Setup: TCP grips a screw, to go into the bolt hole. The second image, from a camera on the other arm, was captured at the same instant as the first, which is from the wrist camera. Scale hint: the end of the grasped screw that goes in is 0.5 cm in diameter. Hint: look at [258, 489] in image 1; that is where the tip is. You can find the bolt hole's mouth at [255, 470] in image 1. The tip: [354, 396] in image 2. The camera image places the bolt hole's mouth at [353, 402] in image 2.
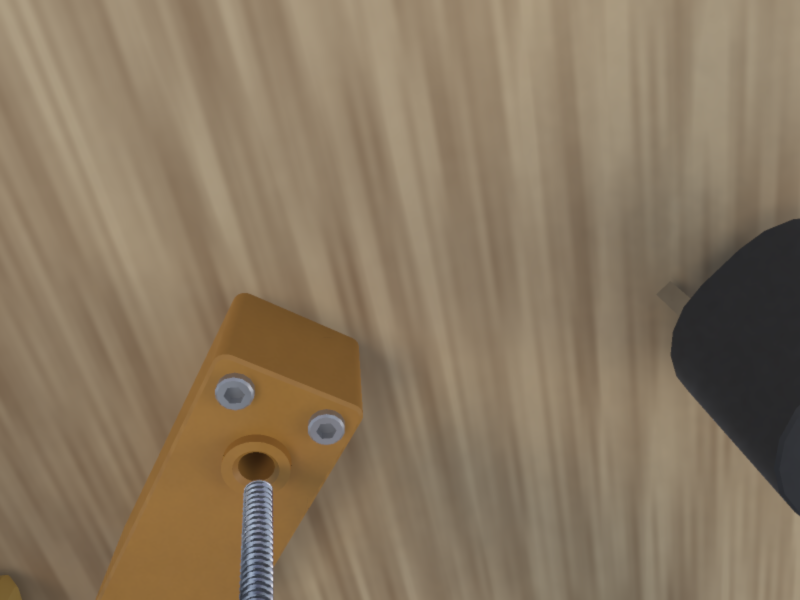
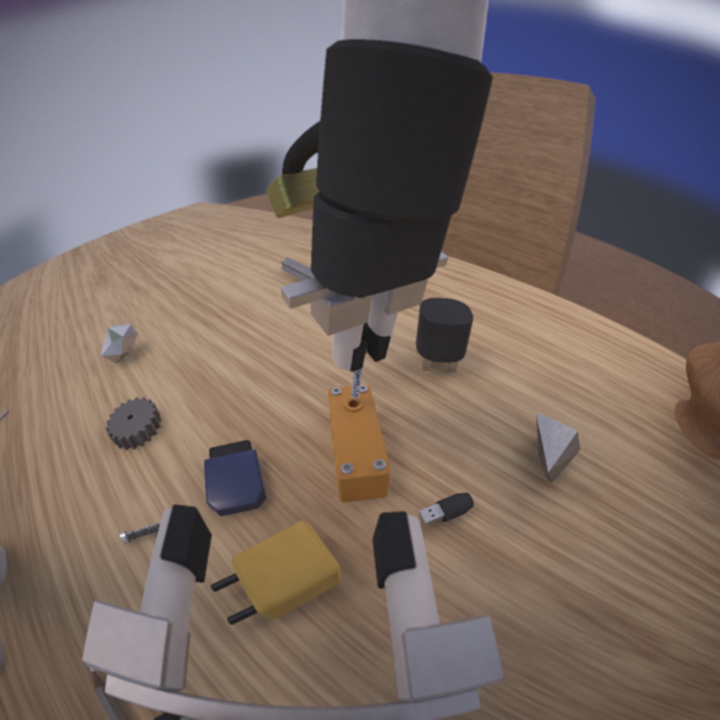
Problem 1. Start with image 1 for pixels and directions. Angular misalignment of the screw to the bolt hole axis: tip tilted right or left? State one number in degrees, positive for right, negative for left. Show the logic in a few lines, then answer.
Tip at [258, 489]
20 mm back along its center line: [256, 587]
If it were straight, that would be at [243, 582]
The difference has a component of 13.5 px right
At about 6.98 px/mm, that's 13.5 / 6.98 = 1.9 mm
Its back end leans asin(1.9 / 20) = 5° that way, so its tip points left
Final answer: -5
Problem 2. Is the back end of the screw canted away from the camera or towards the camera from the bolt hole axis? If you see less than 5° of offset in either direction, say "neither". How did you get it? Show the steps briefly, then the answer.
Tip at [258, 489]
20 mm back along its center line: [256, 587]
If it were straight, that would be at [243, 582]
The difference has a component of 4.1 px away from the camera
At about 5.11 px/mm, that's 4.1 / 5.11 = 0.8 mm
Its back end leans asin(0.8 / 20) = 2° that way, so its tip points towards the camera
Final answer: neither
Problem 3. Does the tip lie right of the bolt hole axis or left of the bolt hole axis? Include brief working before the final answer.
Tip at [258, 489], bolt hole at [255, 470]
Gap along the axis ≈ 5.3 mm
Pushed straight in, it lands at [261, 469]
Its miss has a component of 5.6 px right
Scale that way ≈ 5.67 px/mm
Offset = 5.6 / 5.67 = 1.0 mm
Final answer: right
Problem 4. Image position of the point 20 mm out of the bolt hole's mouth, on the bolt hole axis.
[241, 555]
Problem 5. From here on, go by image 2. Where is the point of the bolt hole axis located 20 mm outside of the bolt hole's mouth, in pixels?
[353, 378]
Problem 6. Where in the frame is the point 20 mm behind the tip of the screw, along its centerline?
[358, 370]
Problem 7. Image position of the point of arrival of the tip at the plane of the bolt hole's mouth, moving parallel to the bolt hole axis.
[354, 402]
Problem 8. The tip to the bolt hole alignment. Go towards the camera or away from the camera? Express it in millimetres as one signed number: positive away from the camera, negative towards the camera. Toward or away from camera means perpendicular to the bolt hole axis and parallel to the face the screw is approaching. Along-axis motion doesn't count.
-0.6
